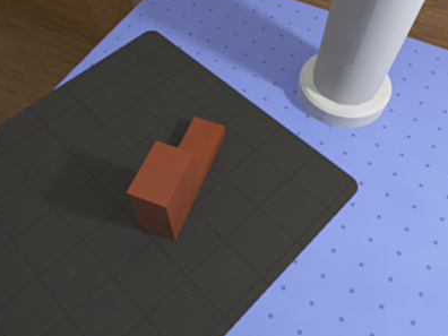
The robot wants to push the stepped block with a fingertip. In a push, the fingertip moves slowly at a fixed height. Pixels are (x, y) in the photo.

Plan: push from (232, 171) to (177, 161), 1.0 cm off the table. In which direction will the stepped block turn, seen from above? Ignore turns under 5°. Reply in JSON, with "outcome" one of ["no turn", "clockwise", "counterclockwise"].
{"outcome": "counterclockwise"}

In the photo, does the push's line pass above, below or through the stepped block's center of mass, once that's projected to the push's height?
Above it

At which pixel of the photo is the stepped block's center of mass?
(173, 182)

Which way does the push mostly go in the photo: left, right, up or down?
left
